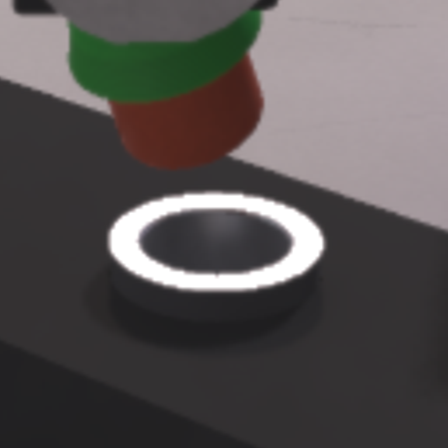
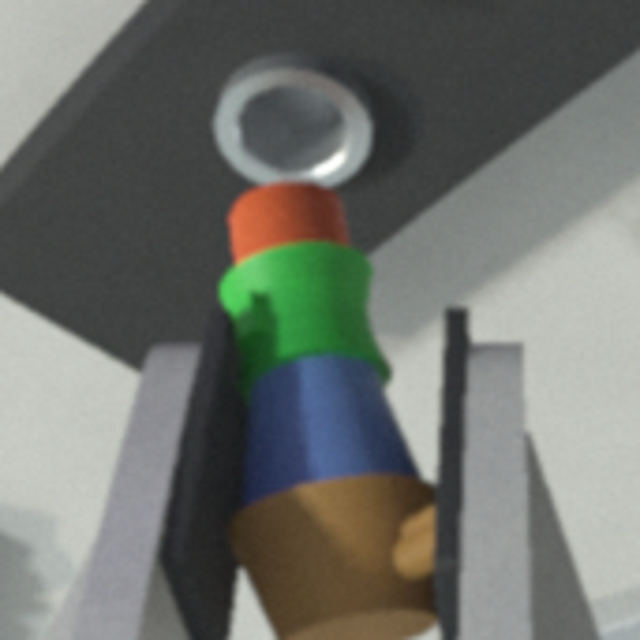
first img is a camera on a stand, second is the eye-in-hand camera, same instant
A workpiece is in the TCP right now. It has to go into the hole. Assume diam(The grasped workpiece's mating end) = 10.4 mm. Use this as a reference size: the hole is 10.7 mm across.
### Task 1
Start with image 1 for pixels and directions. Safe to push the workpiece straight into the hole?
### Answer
Not yet. Tilt the workpiece's back end 15° right and 15° to the far side, pivoting on its leading end. Shift the workpiece 1.7 mm right and 0.5 mm to the far side. Then slide it straight in.
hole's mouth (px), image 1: [215, 240]
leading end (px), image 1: [193, 122]
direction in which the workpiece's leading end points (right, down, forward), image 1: [0.34, 0.74, 0.59]
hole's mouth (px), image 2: [292, 132]
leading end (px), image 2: [285, 210]
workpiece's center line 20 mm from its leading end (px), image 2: [317, 403]
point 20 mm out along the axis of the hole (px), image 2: [265, 274]
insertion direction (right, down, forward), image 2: [0.00, -0.79, 0.62]
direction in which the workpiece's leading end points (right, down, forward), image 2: [-0.21, -0.91, 0.35]
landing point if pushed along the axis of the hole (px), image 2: [297, 145]
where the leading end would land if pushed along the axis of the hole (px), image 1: [192, 243]
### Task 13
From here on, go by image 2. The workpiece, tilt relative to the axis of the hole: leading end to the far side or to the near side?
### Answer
near side
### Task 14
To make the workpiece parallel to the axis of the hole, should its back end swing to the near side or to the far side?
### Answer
near side
